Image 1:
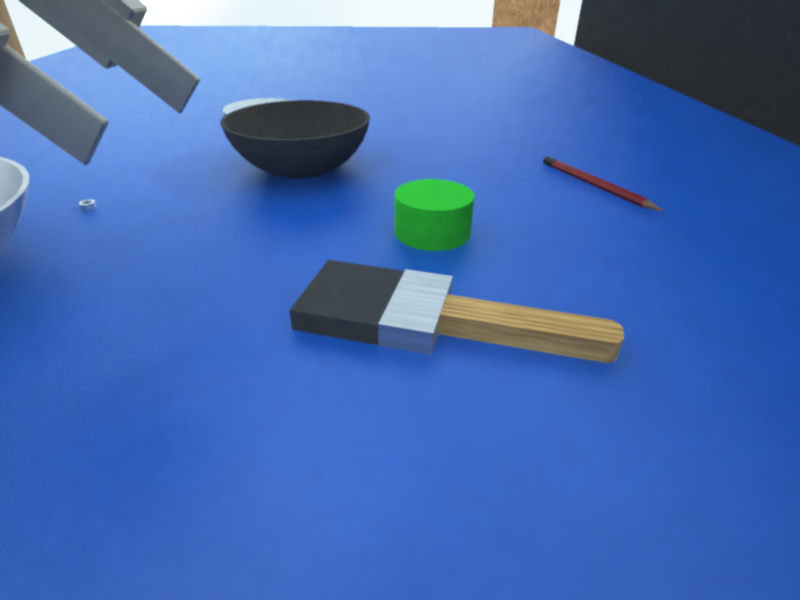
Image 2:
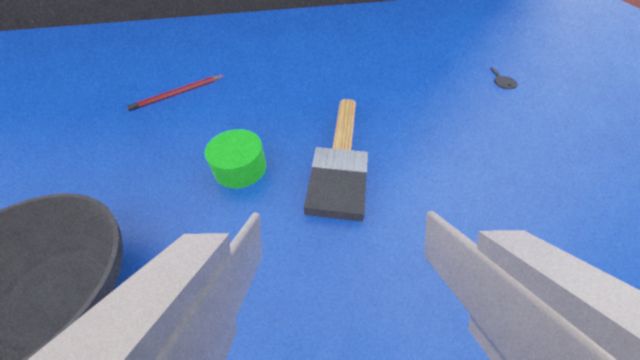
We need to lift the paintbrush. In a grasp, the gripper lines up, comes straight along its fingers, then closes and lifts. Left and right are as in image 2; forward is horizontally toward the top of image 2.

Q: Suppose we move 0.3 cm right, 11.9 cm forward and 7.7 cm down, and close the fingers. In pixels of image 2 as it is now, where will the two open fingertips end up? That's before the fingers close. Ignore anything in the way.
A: (295, 159) and (374, 158)

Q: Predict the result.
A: It's held firmly, and lifts cleanly.

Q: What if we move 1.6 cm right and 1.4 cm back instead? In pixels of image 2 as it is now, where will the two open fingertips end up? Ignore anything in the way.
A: (294, 265) and (470, 263)

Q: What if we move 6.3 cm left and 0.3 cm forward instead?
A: (126, 231) and (286, 229)

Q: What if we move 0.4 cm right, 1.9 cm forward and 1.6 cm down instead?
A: (279, 219) and (416, 217)

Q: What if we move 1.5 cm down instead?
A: (266, 250) and (416, 248)
